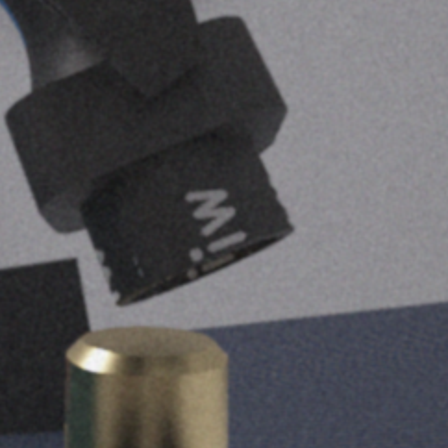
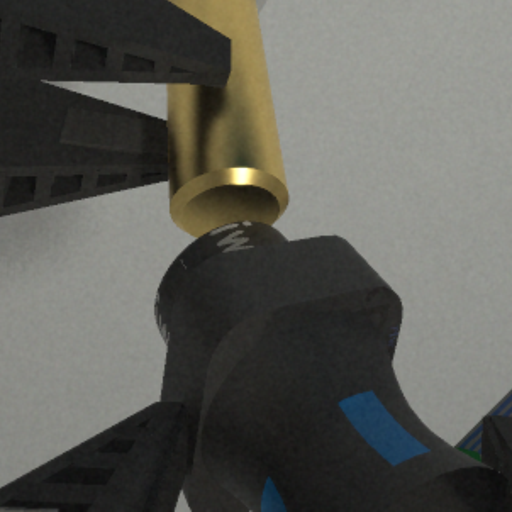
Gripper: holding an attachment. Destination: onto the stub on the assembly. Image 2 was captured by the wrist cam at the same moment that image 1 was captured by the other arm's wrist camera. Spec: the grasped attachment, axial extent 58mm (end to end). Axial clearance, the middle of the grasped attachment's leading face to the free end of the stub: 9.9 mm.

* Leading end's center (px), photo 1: (206, 269)
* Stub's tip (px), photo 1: (147, 340)
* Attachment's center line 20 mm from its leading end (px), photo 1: (151, 143)
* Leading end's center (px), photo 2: (226, 286)
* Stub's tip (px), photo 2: (230, 214)
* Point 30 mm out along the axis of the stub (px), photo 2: (246, 376)
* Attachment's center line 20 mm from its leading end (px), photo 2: (274, 362)
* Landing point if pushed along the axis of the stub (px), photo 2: (222, 239)
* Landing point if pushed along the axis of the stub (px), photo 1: (205, 340)
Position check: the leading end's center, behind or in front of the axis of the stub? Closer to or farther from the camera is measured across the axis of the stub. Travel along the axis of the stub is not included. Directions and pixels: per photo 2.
Behind
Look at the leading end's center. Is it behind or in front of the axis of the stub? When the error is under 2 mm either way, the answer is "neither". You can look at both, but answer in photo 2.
Behind
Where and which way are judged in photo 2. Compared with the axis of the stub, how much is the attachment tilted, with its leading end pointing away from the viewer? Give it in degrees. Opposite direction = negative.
19
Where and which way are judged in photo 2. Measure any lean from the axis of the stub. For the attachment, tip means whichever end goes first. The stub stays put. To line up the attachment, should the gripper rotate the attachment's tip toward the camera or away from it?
Rotate the tip 19° toward the camera.
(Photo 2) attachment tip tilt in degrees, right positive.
-20
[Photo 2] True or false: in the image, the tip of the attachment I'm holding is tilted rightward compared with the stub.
False
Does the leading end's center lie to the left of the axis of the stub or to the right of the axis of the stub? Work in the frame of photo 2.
Left
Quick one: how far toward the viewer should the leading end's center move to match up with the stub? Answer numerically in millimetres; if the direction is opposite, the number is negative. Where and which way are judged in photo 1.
0.8
